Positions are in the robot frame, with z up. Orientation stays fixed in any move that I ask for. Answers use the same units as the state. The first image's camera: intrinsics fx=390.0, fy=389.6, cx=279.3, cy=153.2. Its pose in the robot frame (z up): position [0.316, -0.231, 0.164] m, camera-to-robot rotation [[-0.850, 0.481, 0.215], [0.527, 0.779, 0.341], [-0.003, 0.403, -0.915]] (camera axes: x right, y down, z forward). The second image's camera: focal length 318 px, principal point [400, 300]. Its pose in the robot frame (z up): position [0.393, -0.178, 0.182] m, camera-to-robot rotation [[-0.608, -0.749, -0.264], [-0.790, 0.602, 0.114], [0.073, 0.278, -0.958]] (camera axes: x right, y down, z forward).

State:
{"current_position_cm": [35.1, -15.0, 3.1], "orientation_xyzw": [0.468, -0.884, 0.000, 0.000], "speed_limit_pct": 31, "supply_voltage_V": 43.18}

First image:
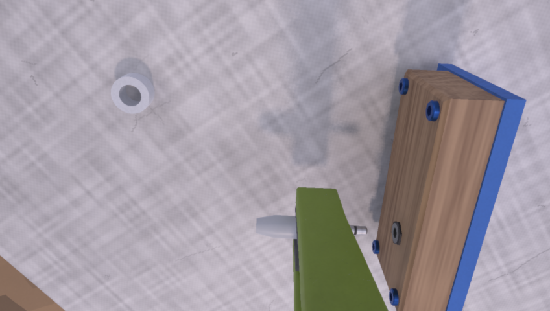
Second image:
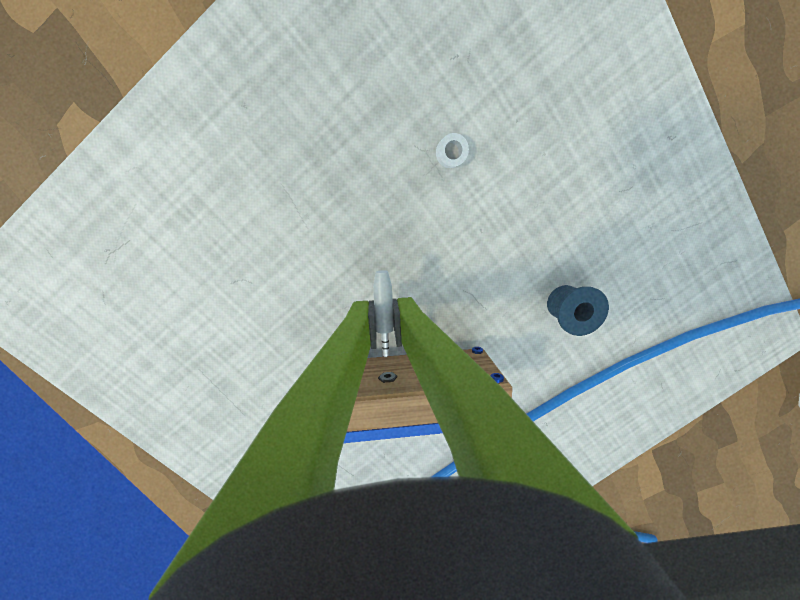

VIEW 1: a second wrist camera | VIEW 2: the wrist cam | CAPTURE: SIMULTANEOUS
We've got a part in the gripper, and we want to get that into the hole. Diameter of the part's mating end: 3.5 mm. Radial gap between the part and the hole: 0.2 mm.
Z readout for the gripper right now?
3.1
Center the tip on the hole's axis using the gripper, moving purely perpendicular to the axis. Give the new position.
[35.1, -15.0, 3.2]
